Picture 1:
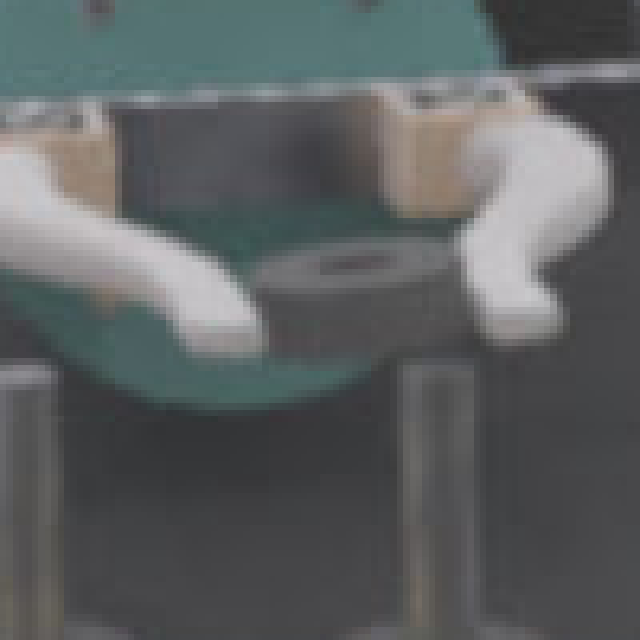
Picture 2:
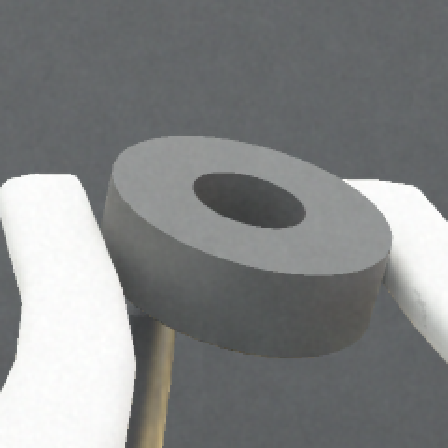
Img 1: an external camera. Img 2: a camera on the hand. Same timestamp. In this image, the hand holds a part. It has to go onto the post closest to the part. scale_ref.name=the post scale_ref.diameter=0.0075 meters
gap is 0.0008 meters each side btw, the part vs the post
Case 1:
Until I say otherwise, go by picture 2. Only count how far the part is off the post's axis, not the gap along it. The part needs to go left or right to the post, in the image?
Left
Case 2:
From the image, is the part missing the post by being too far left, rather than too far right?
No
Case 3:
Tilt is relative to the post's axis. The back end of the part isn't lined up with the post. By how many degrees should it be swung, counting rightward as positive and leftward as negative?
-5°
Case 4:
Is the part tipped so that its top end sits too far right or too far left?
right
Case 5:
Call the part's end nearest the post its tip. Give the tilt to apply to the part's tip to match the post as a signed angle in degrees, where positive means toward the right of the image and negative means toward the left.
+5°
